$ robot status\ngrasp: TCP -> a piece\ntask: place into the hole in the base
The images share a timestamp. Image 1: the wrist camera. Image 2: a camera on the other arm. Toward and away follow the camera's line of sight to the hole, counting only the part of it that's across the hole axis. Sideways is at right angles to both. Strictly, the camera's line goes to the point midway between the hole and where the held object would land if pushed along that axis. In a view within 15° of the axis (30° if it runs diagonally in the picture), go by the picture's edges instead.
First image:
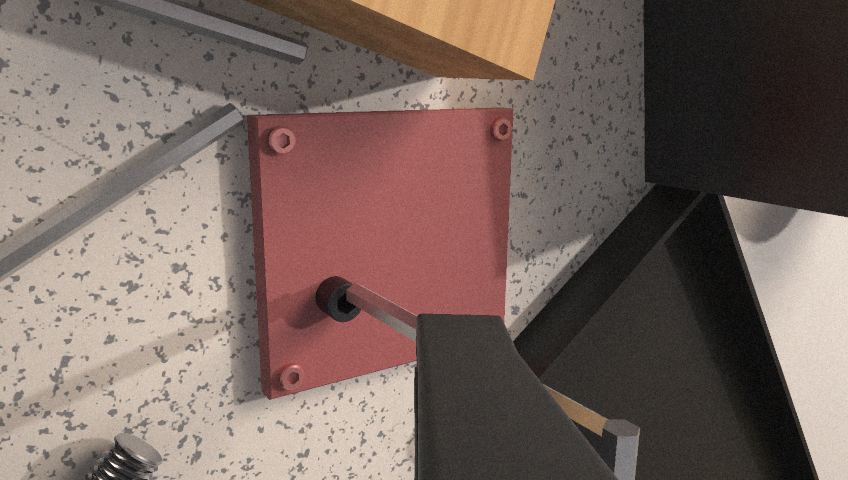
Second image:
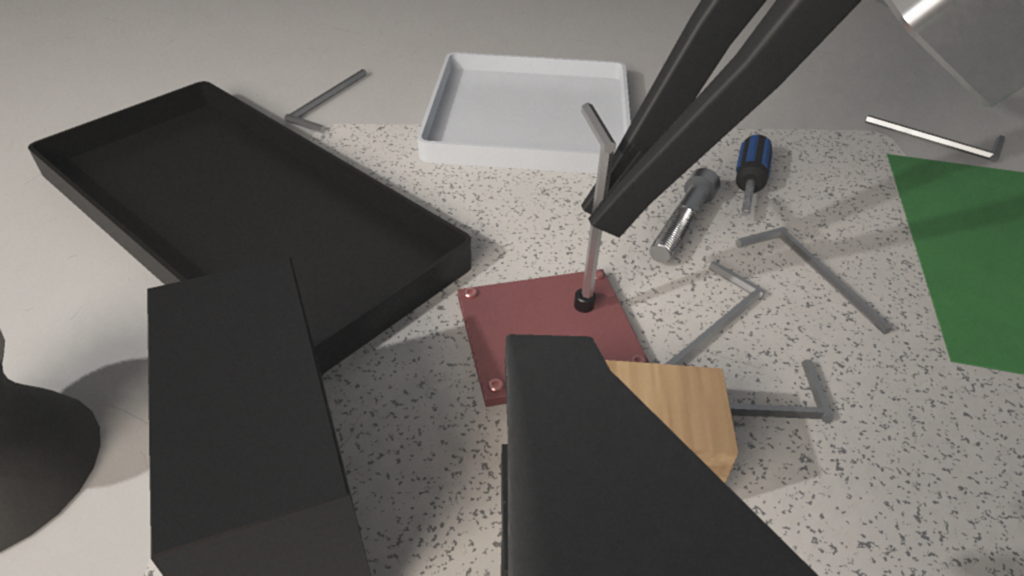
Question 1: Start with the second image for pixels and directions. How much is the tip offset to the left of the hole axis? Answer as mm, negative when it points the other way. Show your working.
Tip at [587, 294], hole at [585, 294]
Gap along the axis ≈ 3.1 mm
Pushed straight in, it lands at [586, 299]
Its miss has a component of 1.7 px right
Scale that way ≈ 2.12 px/mm
Offset = 1.7 / 2.12 = 0.8 mm
=> -0.8
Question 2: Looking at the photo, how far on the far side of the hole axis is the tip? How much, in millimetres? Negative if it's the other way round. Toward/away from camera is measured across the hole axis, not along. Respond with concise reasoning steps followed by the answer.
The second image: tip at [587, 294], hole at [585, 294]
The first image: tip at [354, 293], hole at [346, 303]
Let g be the gap along the axis, d the offset away from the second image's camera, and s the offset to the right in the second image
s ≈ 0.8 mm
In the second image it looks -0.1 mm out along the axis: 0.73 g + 0.68 d = -0.1
In the first image it looks -3.1 mm across the axis (down is positive): 0.96 d + 0.27 s = -3.1
Solving: g = 3.1 mm, d = -3.5 mm
=> -3.5
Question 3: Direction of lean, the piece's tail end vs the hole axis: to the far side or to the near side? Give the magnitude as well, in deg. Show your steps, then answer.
If it were straight, the piece would be seen about 47° from end-on
It's seen about 47° from end-on
Its tail end leans 47 - 47 = 0°
=> 0 degrees
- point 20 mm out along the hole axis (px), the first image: [388, 329]
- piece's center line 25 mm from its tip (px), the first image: [410, 324]
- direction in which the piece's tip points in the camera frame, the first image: [-0.55, -0.20, 0.81]
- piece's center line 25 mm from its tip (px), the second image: [592, 254]
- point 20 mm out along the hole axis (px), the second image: [589, 262]
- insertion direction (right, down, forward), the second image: [-0.02, 0.73, 0.68]
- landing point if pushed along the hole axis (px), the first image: [348, 289]
